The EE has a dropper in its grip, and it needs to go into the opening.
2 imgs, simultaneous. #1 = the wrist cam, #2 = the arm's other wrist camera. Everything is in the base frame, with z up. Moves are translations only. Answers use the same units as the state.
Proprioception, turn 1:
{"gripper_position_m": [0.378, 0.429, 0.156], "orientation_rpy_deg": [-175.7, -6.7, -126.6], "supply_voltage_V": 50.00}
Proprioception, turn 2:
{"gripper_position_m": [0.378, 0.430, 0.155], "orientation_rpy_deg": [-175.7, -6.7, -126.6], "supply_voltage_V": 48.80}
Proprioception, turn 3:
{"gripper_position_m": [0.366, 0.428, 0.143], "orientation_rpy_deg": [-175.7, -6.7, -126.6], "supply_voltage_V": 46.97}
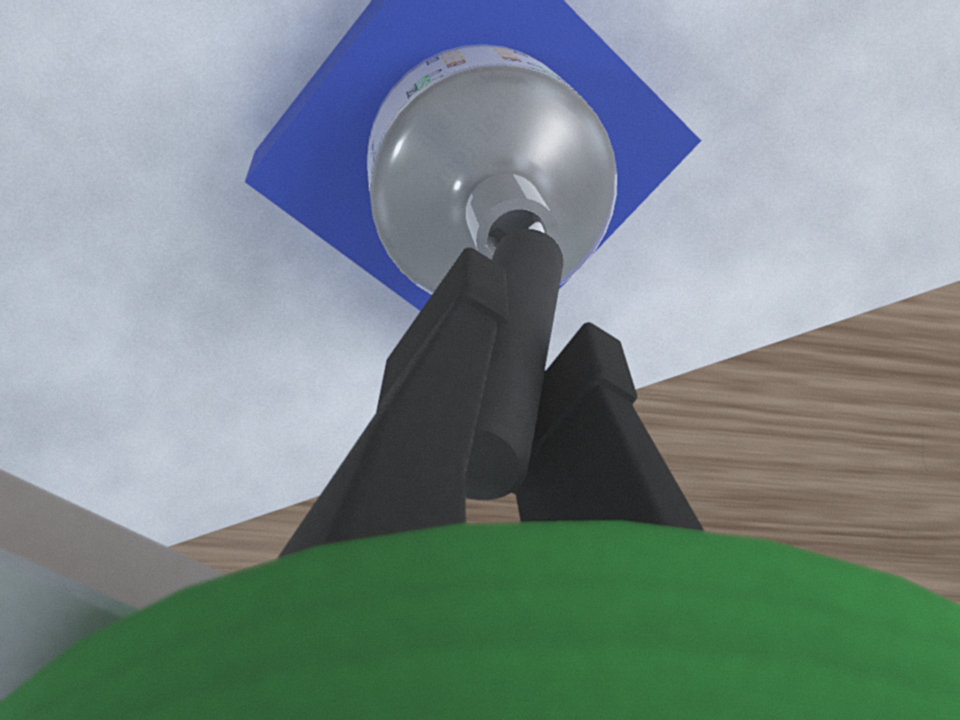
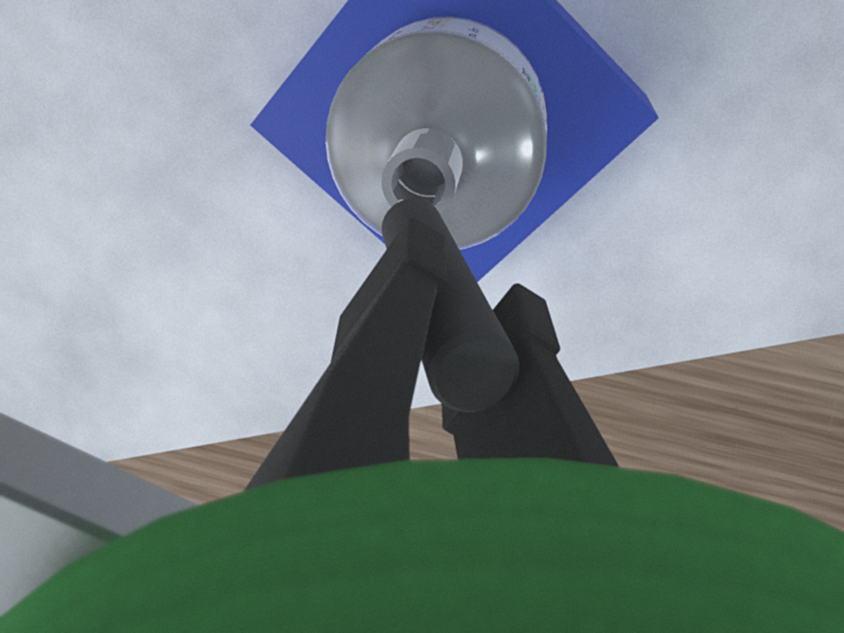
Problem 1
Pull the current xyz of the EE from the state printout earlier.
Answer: [0.366, 0.428, 0.143]
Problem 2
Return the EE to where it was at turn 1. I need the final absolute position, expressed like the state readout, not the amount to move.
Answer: [0.378, 0.429, 0.156]
